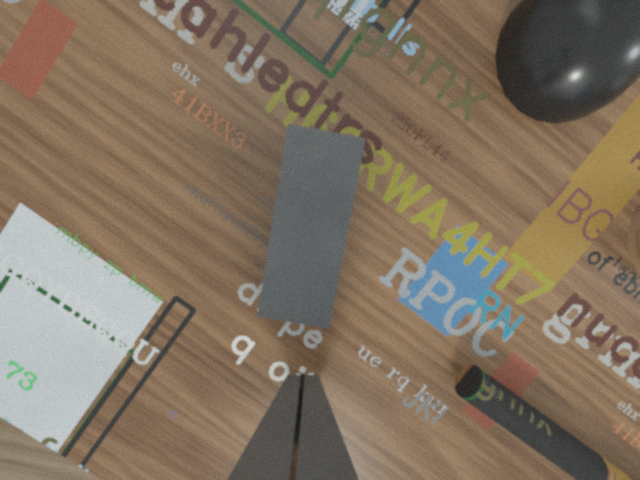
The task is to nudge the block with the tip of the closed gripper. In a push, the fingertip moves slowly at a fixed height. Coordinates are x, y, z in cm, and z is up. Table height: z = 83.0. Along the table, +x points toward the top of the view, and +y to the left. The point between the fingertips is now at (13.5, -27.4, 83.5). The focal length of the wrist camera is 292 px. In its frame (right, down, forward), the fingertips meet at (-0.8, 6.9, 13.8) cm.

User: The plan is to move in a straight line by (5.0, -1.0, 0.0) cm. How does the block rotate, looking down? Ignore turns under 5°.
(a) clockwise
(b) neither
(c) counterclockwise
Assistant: c

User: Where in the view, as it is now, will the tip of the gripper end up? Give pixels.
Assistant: (324, 282)
